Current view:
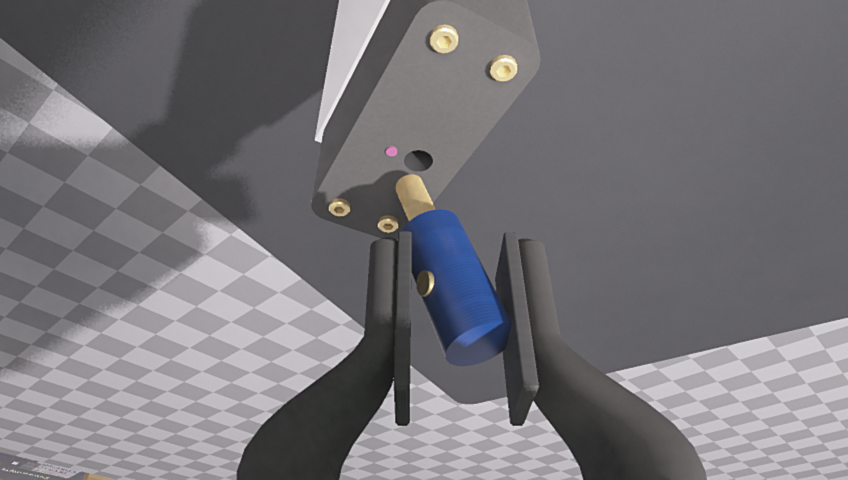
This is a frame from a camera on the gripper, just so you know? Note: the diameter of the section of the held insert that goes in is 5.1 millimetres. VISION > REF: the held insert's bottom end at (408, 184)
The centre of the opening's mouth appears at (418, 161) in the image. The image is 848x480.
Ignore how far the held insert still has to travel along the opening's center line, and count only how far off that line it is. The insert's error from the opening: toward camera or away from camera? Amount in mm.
Away from camera, 3 mm.
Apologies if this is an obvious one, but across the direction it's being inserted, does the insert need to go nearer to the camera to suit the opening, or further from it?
nearer
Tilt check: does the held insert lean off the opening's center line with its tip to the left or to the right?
left
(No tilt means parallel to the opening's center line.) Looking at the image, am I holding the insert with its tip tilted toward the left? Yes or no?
Yes
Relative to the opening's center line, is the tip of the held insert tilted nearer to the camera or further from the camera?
further
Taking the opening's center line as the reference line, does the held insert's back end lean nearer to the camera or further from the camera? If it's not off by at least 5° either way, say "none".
none
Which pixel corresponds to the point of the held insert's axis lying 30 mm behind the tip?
(466, 313)
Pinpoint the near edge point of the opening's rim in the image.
(418, 150)
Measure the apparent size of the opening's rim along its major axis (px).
29 px
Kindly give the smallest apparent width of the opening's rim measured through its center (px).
21 px
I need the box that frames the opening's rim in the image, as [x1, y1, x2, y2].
[404, 150, 432, 171]
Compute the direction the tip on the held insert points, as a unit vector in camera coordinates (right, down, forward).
[-0.31, -0.71, 0.63]
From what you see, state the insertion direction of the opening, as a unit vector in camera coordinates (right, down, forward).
[-0.01, -0.77, 0.64]
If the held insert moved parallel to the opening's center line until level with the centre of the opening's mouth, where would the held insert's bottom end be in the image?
(408, 172)
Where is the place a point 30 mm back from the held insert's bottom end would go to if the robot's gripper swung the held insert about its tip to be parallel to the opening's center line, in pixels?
(406, 325)
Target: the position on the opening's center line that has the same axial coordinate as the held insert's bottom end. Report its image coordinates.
(418, 173)
